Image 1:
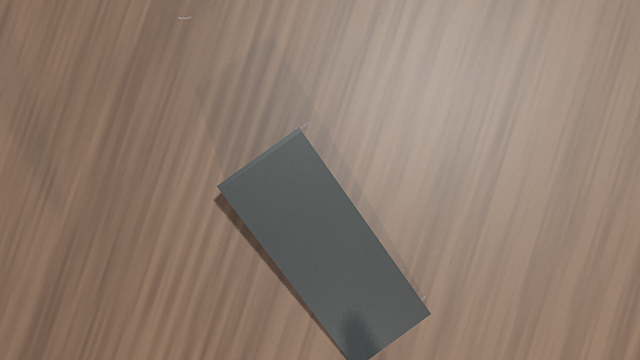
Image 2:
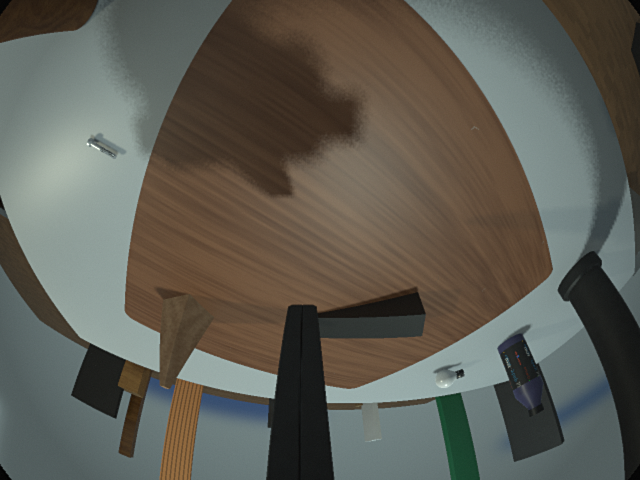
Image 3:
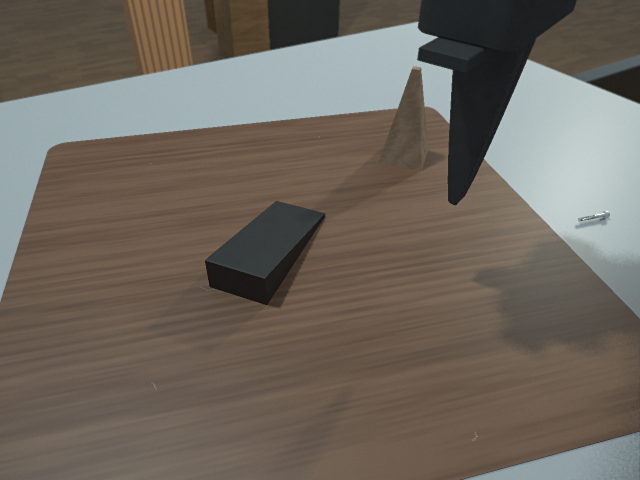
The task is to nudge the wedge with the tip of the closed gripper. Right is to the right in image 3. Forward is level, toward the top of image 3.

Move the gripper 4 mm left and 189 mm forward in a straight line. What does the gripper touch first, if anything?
The pyramid
